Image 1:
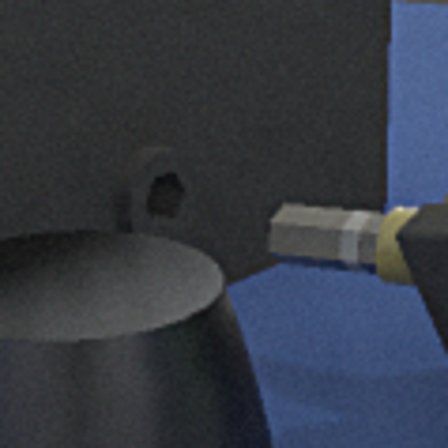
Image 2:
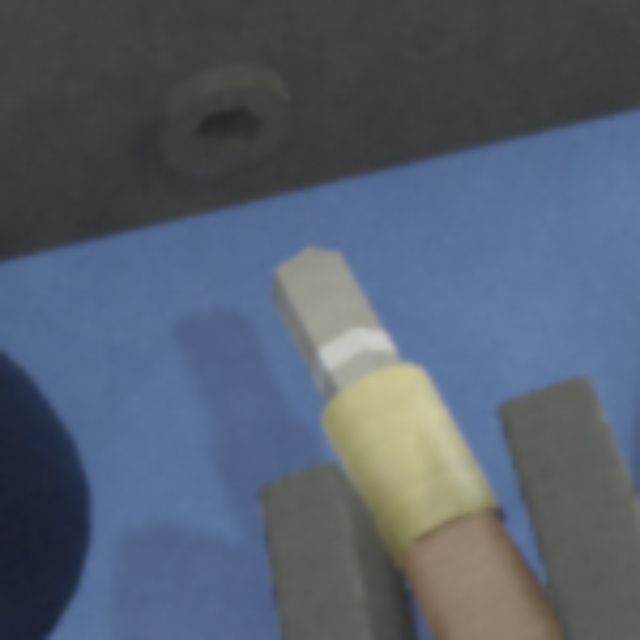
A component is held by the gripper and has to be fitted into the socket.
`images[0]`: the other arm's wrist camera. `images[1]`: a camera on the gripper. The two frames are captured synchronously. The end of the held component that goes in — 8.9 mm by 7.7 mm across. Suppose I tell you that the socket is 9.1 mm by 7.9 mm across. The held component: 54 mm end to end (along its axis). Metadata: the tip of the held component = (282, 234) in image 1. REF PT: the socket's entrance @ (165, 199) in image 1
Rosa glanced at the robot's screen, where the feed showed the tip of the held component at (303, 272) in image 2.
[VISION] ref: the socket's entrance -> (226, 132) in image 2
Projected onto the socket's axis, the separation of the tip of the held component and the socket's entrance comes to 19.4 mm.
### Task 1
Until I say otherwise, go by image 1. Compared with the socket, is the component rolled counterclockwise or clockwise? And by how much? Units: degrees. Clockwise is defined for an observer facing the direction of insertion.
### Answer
19° counterclockwise
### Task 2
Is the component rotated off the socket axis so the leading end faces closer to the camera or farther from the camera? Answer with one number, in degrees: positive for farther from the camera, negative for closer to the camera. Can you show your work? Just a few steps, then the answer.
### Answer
Leading end at (282, 234)
10 mm back along its center line: (342, 240)
If it were straight, that would be at (336, 249)
The difference has a component of 4.6 px farther from the camera
At about 3.98 px/mm, that's 4.6 / 3.98 = 1.2 mm
Its rear end leans asin(1.2 / 10) = 7° that way, so its leading end points closer to the camera
Answer: -7
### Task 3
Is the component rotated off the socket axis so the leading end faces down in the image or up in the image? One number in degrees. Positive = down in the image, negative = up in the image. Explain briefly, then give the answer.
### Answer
Leading end at (282, 234)
10 mm back along its center line: (342, 240)
If it were straight, that would be at (336, 249)
The difference has a component of 10.1 px up in the image
At about 6.95 px/mm, that's 10.1 / 6.95 = 1.5 mm
Its rear end leans asin(1.5 / 10) = 9° that way, so its leading end points down in the image
Answer: +9
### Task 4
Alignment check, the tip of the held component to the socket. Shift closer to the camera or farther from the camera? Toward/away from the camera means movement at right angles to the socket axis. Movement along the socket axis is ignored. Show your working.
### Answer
Image 1: leading end at (282, 234), socket at (165, 199)
Image 2: leading end at (303, 272), socket at (226, 132)
Let g be the gap along the axis, d the offset away from image 1's camera, and s the offset downward in image 1
s ≈ 0.3 mm
In image 1 it looks 18.0 mm out along the axis: 0.76 g + 0.65 d = 18.0
In image 2 it looks 4.0 mm across the axis (right is positive): 0.84 d - 0.54 s = 4.0
Solving: g = 19.4 mm, d = 5.0 mm
Answer: closer
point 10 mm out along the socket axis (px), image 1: (214, 212)
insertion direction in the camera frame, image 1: [-0.77, -0.25, 0.59]
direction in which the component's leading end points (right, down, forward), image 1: [-0.86, -0.12, 0.50]
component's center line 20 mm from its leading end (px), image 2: (379, 412)
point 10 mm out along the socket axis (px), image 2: (245, 201)
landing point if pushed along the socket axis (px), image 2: (263, 135)
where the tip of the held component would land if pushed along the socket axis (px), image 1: (184, 206)
